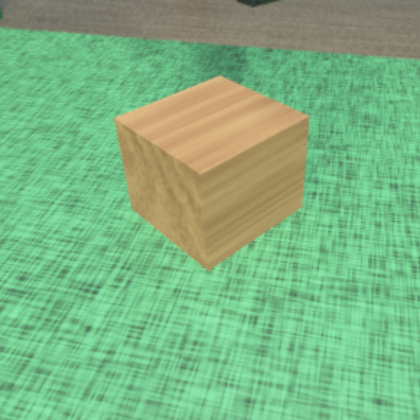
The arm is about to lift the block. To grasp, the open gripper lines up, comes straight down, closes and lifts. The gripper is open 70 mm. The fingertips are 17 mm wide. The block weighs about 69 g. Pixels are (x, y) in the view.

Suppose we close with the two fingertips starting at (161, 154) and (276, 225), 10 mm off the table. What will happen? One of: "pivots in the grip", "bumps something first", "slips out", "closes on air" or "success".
success
